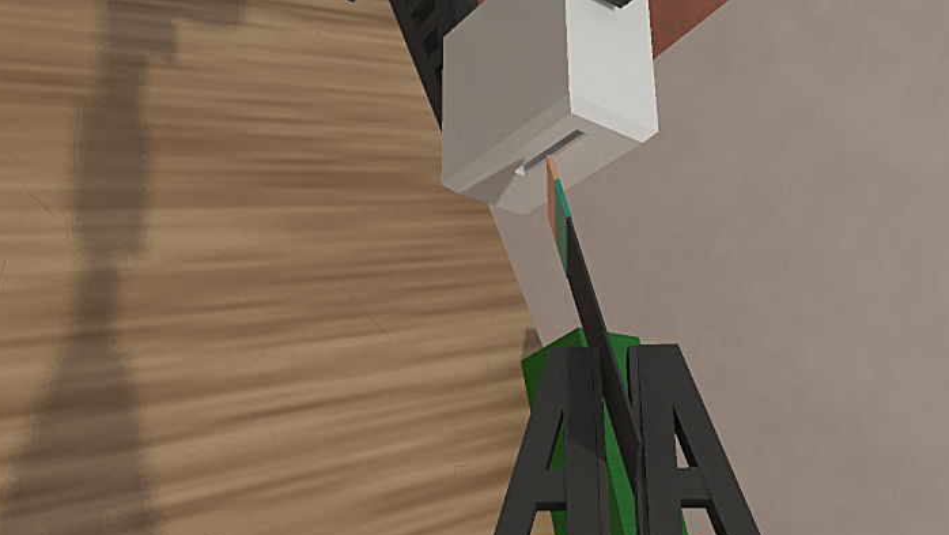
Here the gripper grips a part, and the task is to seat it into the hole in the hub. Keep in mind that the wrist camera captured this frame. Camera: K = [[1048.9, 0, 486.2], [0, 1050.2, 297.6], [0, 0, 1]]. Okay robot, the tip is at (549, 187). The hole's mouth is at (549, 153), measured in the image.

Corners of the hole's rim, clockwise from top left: (516, 171), (576, 131), (584, 134), (524, 174)
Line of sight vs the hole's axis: 59.6°
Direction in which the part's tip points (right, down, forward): [-0.18, -0.77, 0.61]
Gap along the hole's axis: 3 mm
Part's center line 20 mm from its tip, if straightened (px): (554, 343)
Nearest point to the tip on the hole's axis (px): (550, 175)
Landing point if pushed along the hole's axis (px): (549, 166)
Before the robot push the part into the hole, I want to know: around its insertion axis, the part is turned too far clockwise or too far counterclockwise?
Too far counterclockwise
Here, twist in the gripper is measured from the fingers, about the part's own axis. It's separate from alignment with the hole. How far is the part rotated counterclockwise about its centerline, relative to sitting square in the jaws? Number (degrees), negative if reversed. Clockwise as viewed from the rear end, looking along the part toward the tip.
-0.2
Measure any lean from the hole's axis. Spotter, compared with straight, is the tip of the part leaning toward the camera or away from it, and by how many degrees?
Away from the camera, 15.2°
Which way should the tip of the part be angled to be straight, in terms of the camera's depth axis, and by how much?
Toward the camera, 15.2°
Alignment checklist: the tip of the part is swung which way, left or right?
left
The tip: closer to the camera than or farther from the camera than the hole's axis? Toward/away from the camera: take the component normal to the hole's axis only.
Farther
